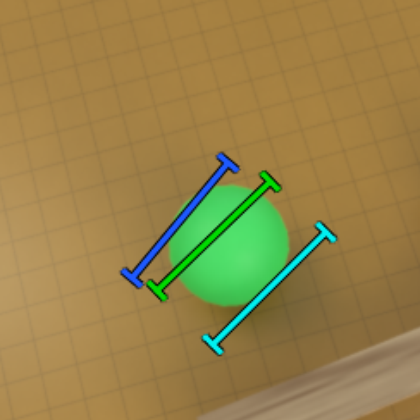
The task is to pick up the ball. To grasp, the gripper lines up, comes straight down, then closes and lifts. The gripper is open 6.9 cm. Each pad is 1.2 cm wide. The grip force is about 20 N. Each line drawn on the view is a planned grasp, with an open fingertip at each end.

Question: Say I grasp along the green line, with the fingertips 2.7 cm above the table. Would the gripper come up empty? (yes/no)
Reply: no
